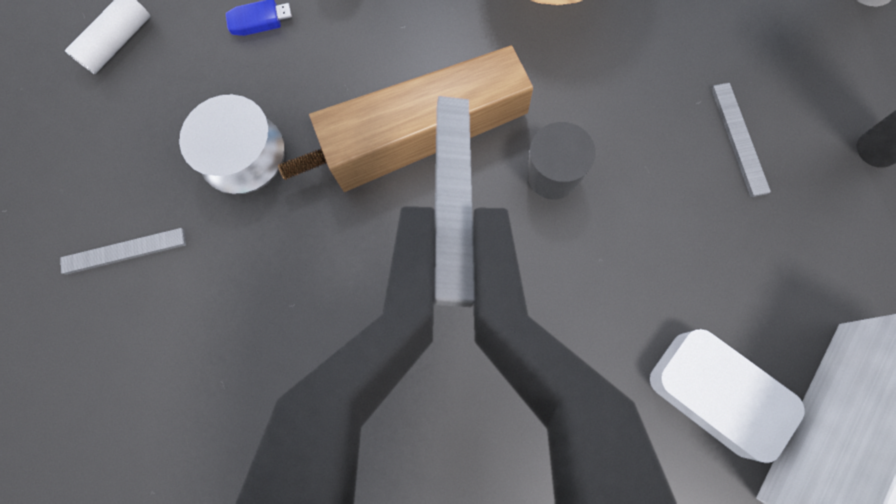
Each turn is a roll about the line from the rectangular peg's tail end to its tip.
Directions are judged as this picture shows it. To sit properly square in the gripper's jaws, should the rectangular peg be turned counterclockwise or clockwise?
Counterclockwise
